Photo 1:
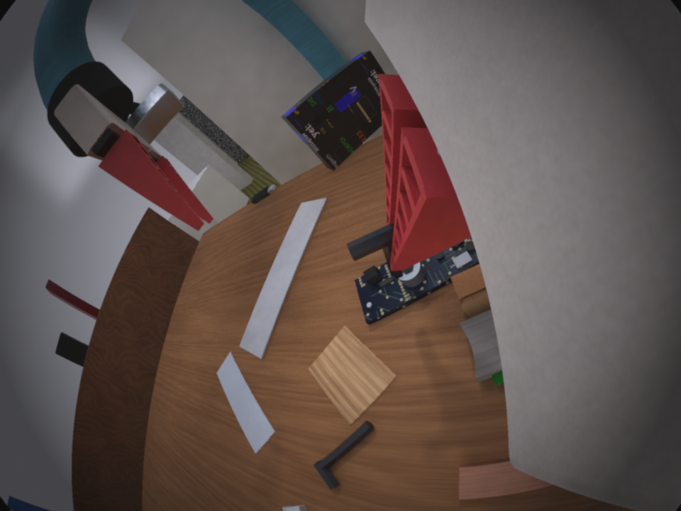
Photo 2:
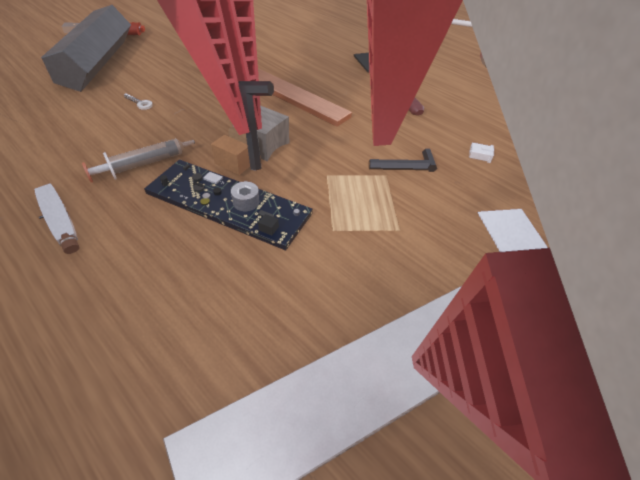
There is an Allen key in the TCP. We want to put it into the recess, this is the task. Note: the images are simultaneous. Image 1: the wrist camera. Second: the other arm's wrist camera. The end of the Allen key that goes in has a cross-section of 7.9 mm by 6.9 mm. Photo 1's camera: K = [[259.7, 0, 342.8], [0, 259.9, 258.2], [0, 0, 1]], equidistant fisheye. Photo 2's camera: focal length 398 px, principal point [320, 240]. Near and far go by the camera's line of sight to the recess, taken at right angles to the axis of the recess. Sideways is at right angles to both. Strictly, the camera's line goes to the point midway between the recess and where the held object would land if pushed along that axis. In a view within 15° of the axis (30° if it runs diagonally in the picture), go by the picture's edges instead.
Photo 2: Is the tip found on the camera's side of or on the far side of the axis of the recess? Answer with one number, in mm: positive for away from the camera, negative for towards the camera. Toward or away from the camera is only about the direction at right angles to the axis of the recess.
5
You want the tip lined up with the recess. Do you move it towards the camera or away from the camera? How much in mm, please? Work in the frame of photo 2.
Towards, 5 mm
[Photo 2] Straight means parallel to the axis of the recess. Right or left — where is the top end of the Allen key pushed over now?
It is pushed over to the left.
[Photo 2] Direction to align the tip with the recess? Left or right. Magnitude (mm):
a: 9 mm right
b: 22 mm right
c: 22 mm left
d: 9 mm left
d
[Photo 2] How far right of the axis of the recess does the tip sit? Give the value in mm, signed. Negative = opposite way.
9
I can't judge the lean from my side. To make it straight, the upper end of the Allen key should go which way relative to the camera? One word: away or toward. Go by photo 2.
toward
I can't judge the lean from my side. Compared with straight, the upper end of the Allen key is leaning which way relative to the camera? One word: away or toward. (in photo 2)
away
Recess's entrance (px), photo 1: [407, 267]
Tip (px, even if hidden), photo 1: [397, 272]
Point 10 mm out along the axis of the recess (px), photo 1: [401, 260]
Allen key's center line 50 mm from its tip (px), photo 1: [387, 233]
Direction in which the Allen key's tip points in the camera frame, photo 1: [0.27, 0.37, 0.89]
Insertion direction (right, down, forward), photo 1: [0.55, 0.48, 0.68]
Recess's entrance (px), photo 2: [244, 190]
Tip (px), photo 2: [256, 168]
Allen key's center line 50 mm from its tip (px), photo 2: [245, 85]
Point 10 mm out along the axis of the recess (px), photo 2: [243, 178]
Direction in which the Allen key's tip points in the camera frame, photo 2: [0.05, 0.88, 0.47]
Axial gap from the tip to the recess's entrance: 13 mm
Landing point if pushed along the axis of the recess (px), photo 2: [257, 184]
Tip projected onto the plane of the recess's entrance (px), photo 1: [405, 282]
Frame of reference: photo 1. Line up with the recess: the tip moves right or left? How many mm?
Right, 6 mm
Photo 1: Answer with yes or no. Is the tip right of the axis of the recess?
No
